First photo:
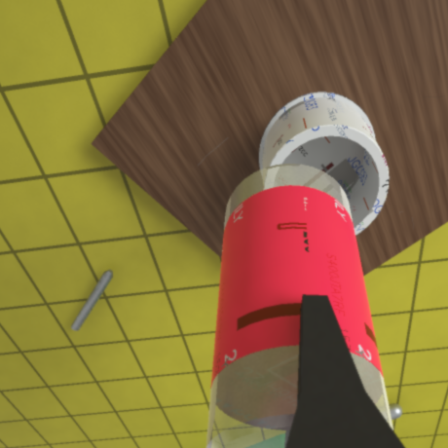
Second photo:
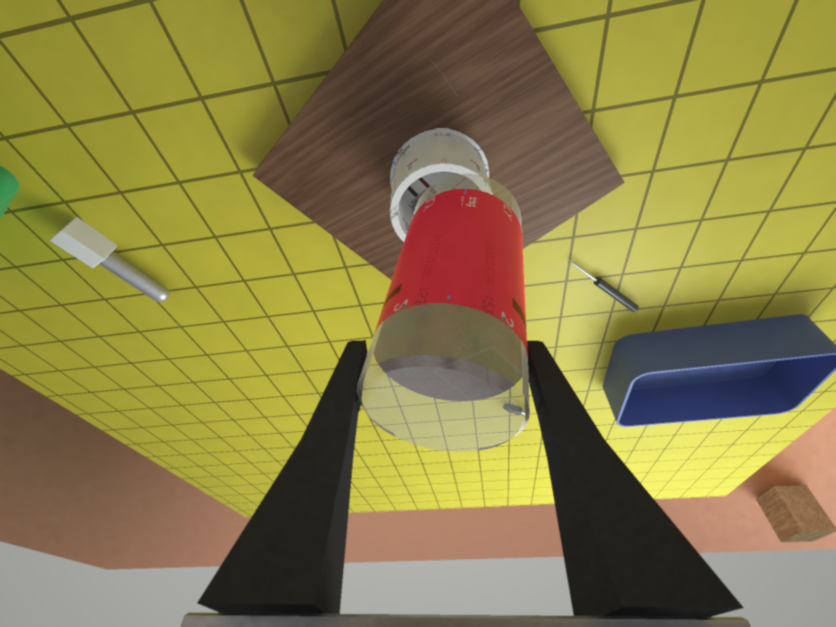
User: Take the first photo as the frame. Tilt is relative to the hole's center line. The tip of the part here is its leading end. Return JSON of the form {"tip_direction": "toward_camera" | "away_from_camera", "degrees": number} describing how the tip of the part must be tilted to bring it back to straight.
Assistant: {"tip_direction": "away_from_camera", "degrees": 9}

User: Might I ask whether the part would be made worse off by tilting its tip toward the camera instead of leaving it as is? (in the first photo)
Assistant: Yes

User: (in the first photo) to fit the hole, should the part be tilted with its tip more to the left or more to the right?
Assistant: left

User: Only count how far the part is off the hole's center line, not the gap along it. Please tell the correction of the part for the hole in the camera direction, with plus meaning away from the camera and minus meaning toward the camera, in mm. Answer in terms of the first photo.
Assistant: +14 mm

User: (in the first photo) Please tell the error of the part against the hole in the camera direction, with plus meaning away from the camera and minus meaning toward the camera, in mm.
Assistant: -14 mm

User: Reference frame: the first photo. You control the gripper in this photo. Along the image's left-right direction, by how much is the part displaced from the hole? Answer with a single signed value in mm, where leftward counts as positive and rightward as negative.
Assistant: +18 mm

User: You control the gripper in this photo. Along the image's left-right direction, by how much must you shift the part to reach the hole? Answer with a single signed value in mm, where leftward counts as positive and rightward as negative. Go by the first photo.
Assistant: -18 mm
